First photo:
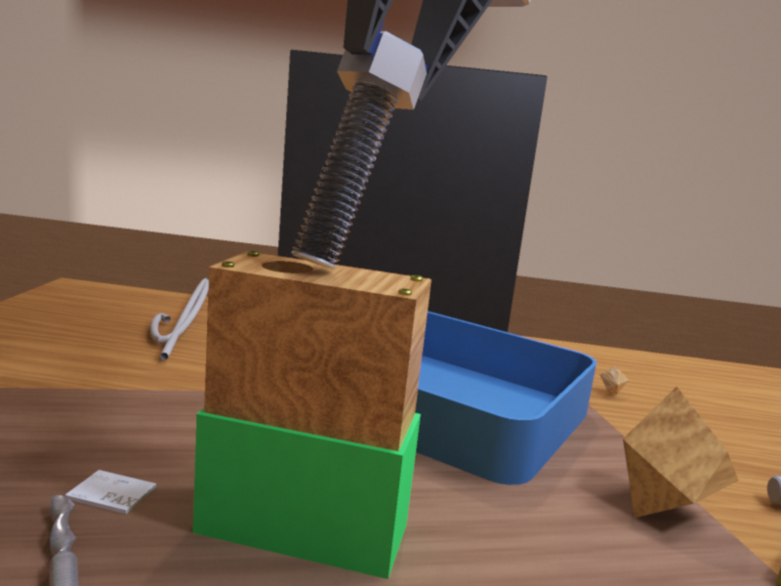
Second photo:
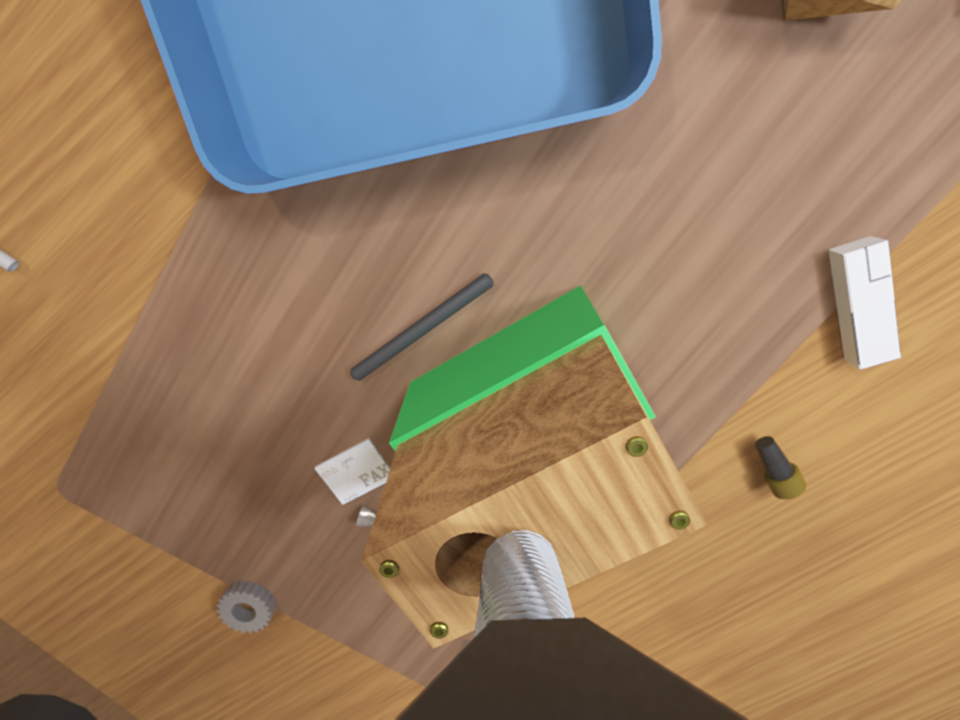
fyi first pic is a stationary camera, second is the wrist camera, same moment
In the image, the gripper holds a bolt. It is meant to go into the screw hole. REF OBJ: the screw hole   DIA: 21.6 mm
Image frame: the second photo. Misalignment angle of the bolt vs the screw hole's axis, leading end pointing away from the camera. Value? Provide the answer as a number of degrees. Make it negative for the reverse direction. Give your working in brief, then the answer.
Leading end at [520, 567]
30 mm back along its center line: [524, 615]
If it were straight, that would be at [527, 666]
The difference has a component of 41.7 px closer to the camera
At about 3.64 px/mm, that's 41.7 / 3.64 = 11.5 mm
Its back end leans asin(11.5 / 30) = 23° that way, so its leading end points farther from the camera
=> 23
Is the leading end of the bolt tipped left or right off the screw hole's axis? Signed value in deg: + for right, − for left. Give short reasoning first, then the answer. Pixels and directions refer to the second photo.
Leading end at [520, 567]
30 mm back along its center line: [524, 615]
If it were straight, that would be at [527, 666]
The difference has a component of 2.8 px left
At about 4.8 px/mm, that's 2.8 / 4.8 = 0.6 mm
Its back end leans asin(0.6 / 30) = 1° that way, so its leading end points right
=> 1
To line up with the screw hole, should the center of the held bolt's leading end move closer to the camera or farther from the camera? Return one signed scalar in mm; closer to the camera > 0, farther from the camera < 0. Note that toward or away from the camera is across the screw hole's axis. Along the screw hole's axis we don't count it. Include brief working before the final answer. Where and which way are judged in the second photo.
The second photo: leading end at [520, 567], screw hole at [474, 565]
The first photo: leading end at [313, 261], screw hole at [287, 266]
Let g be the gap along the axis, d the offset away from the second photo's camera, and s the offset to the right in the second photo
s ≈ 12.2 mm
In the second photo it looks 0.0 mm out along the axis: 0.65 g + 0.76 d - 0.04 s = 0.0
In the first photo it looks 2.7 mm out along the axis: 0.97 g - 0.15 d - 0.18 s = 2.7
Solving: g = 4.5 mm, d = -3.2 mm
=> -3.2
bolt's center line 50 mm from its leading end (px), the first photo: [355, 148]
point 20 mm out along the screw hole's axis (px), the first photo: [290, 219]
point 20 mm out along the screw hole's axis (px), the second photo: [472, 623]
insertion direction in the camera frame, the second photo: [0.02, -0.36, 0.93]
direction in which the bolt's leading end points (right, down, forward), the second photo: [0.05, 0.02, 1.00]
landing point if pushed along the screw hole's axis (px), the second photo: [520, 555]
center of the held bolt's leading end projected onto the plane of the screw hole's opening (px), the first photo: [312, 272]
